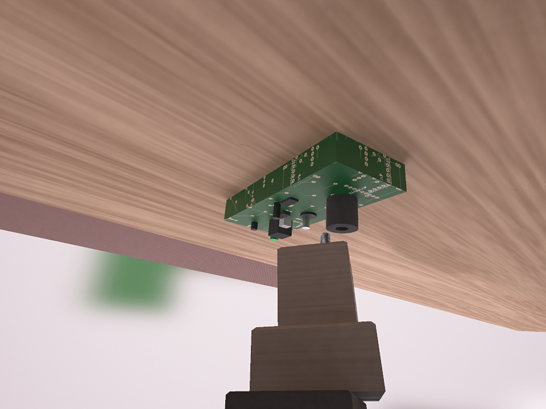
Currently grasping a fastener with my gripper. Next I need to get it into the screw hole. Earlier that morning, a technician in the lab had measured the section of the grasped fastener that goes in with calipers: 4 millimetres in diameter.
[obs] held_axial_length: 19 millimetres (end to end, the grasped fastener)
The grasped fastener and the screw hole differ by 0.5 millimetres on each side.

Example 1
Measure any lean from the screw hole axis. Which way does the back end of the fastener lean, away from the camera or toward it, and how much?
Toward the camera, 22 degrees.

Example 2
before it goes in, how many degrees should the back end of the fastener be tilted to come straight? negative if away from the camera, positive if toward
-22°

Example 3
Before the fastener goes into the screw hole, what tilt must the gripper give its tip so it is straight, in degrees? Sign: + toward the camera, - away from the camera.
+22°

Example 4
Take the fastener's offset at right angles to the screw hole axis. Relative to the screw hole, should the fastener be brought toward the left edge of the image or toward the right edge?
It should be brought toward the right edge.

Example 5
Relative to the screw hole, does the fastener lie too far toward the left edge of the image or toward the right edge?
It lies too far toward the left edge.
